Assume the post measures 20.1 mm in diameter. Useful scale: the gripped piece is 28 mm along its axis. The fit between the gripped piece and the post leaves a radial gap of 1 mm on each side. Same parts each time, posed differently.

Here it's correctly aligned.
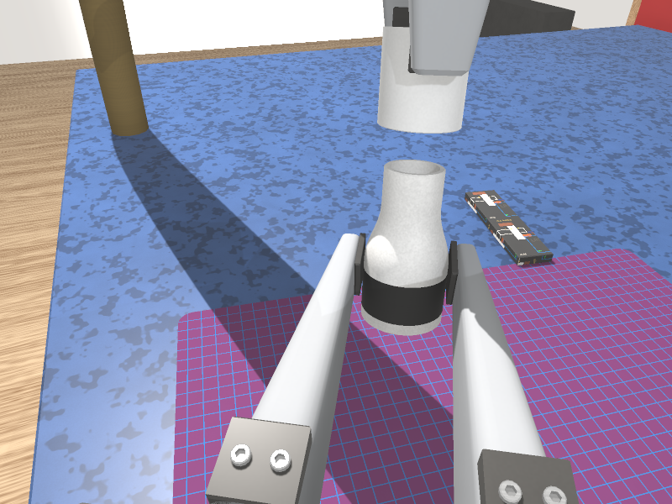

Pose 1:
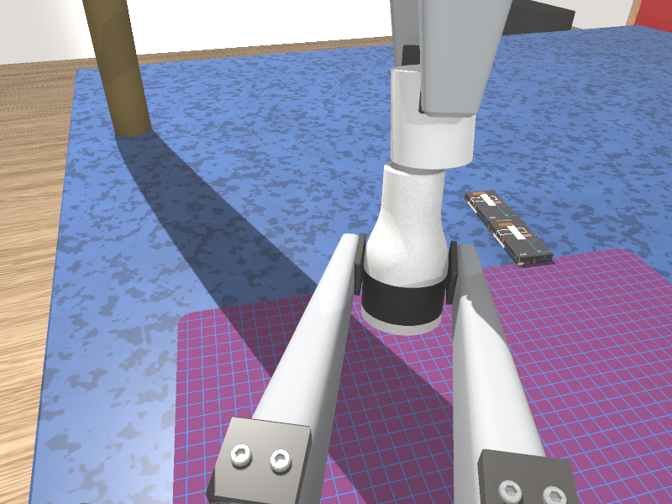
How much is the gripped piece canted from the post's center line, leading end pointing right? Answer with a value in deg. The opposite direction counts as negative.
4
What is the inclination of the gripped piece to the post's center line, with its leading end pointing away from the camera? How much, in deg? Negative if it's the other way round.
1
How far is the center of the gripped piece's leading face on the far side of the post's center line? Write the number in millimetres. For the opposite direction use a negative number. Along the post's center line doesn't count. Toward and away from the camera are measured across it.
2.2

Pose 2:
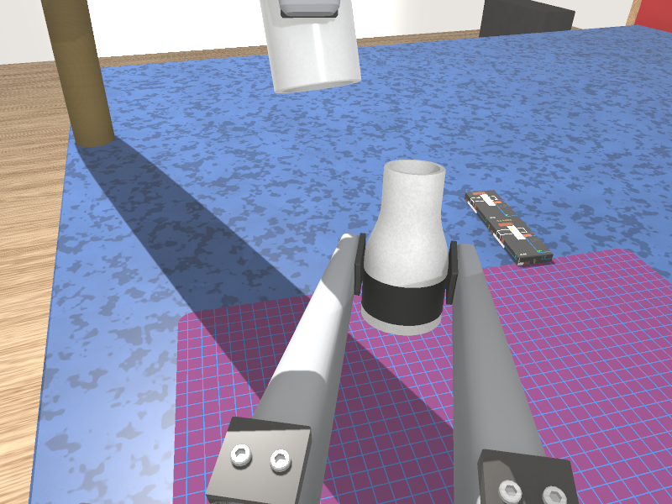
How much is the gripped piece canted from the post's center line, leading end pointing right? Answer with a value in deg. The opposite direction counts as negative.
10
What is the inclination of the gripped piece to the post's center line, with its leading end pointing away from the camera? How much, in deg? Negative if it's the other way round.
-9
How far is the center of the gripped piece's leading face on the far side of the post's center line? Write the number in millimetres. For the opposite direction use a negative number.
-4.0

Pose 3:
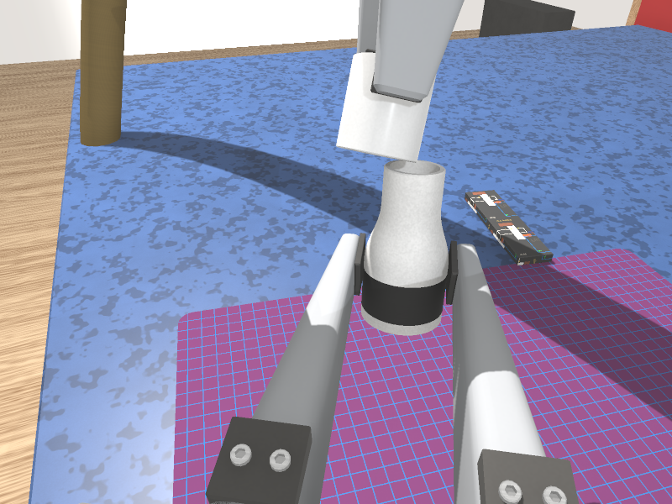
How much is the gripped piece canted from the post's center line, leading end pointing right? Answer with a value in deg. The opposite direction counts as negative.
-8
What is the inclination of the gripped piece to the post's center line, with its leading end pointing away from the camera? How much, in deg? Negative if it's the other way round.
-15
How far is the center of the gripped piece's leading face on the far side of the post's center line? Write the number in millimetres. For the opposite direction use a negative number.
-2.8

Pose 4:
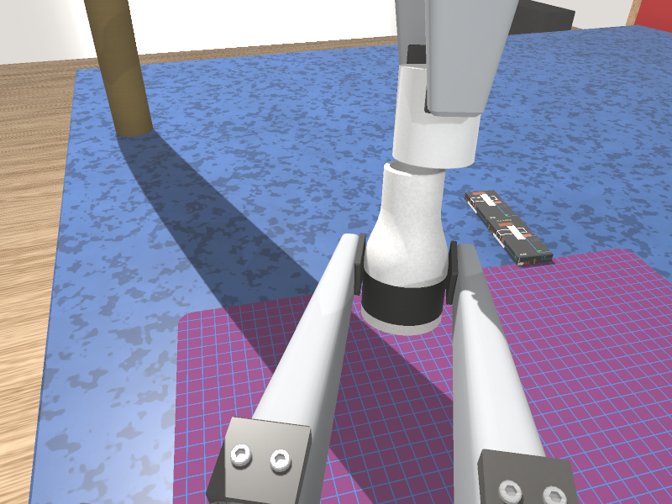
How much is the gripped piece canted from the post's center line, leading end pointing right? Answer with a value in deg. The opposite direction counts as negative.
0
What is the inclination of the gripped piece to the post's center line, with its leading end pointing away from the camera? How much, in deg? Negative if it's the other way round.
0
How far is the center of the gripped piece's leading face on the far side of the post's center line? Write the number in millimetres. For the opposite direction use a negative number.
2.0

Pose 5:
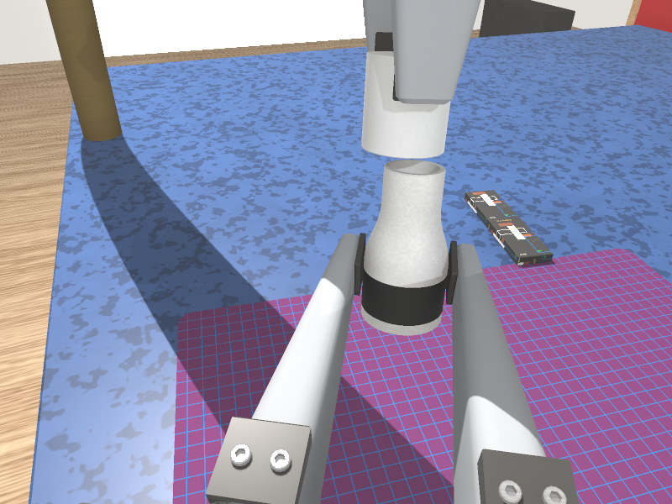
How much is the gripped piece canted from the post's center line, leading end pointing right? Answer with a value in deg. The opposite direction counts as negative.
-1
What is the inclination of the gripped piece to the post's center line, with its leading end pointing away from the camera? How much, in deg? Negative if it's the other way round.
0
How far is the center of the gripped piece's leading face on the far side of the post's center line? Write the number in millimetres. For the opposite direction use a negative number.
-1.3
